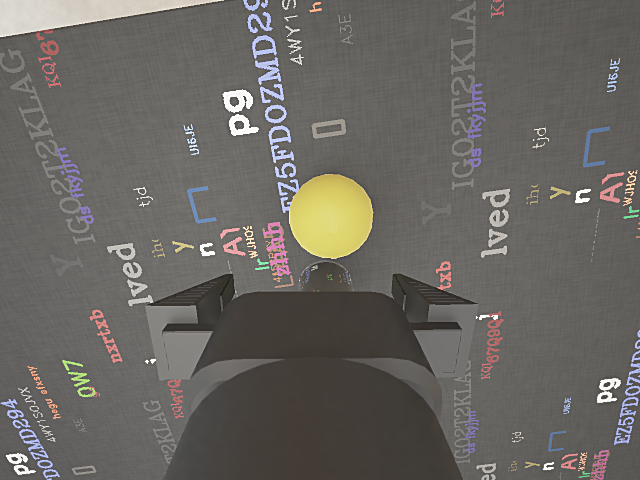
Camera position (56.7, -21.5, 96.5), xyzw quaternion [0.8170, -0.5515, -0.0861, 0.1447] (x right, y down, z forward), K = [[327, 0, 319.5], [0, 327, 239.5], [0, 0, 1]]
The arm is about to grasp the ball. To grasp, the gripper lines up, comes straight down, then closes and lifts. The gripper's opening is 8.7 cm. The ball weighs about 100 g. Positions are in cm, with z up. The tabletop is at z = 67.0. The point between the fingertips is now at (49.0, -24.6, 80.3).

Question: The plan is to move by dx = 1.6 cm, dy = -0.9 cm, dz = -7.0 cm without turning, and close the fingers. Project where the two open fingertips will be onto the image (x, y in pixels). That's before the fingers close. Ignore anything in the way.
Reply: (274, 226) and (391, 226)

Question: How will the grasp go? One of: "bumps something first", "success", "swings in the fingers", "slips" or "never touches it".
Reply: slips

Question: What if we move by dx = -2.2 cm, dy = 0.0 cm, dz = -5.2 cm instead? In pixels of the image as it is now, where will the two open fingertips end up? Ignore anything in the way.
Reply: (241, 276) and (362, 276)

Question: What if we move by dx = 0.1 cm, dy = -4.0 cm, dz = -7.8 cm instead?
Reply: (306, 254) and (415, 254)

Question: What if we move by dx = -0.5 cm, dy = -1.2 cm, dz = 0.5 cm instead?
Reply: (250, 303) and (409, 302)

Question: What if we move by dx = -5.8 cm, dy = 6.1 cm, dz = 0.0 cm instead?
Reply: (101, 332) and (253, 331)

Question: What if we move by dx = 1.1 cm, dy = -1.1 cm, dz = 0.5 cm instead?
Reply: (258, 277) and (422, 277)

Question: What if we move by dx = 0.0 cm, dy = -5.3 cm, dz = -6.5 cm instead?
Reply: (320, 267) and (434, 267)

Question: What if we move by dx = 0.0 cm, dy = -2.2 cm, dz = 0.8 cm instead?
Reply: (270, 304) and (432, 303)

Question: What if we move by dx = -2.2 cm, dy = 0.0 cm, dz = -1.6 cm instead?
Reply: (229, 302) and (370, 301)
